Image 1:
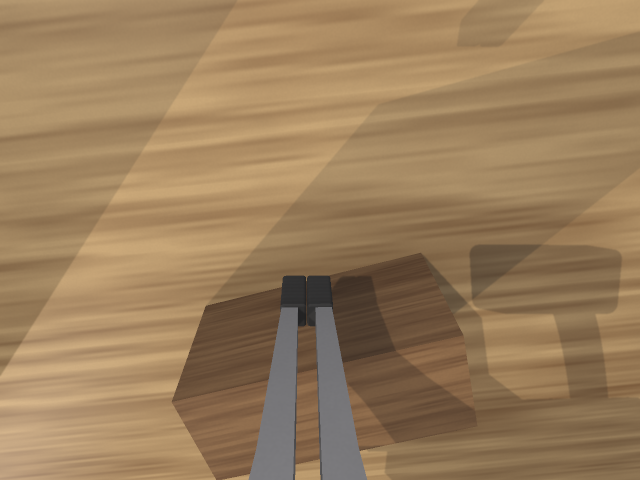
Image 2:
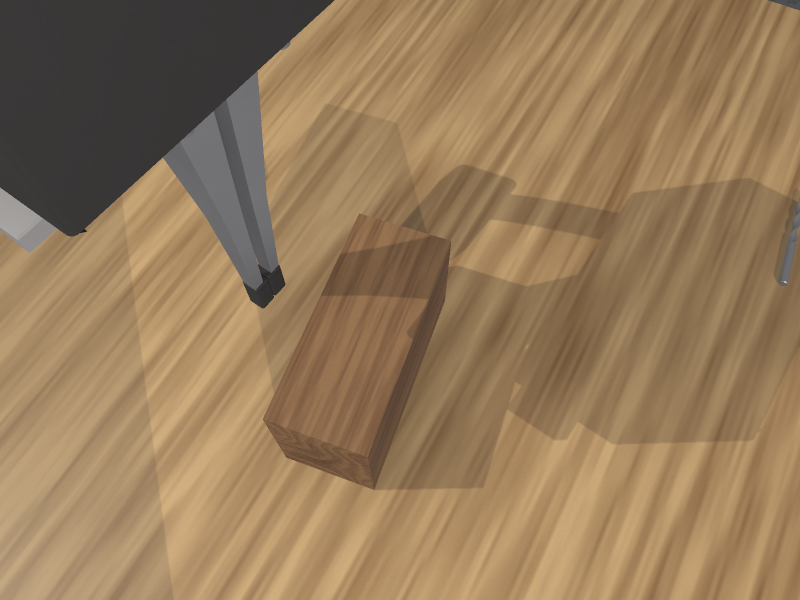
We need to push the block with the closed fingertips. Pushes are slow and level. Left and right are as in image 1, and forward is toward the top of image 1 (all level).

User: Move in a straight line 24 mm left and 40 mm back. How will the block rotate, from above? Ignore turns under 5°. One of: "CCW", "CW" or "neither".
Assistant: CCW

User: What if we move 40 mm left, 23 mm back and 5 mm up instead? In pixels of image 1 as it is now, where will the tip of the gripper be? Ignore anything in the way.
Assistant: (179, 357)

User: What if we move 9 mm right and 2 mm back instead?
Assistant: (336, 290)

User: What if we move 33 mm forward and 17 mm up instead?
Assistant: (304, 203)
